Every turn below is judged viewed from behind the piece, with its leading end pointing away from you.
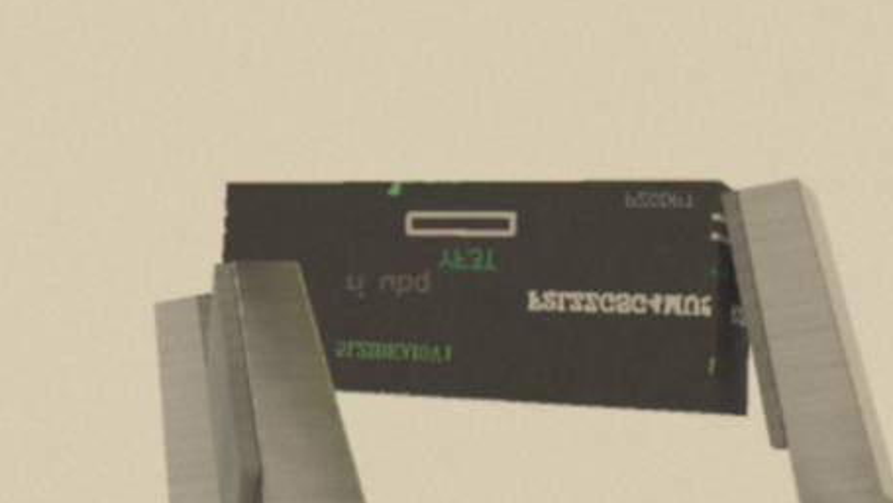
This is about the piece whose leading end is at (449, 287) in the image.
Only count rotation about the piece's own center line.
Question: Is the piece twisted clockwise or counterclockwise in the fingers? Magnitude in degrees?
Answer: 11.7° counterclockwise
